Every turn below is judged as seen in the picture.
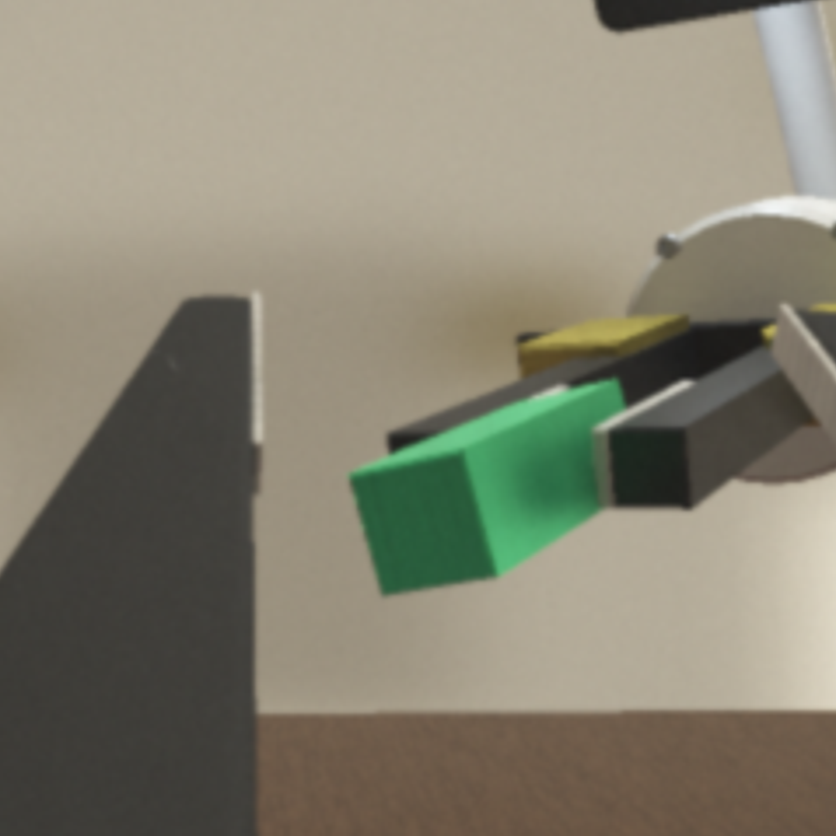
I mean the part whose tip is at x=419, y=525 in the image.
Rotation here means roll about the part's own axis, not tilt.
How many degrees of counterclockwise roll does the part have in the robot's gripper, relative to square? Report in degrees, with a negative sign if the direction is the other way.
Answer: 11

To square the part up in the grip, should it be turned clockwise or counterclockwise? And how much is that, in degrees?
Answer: clockwise, 11°
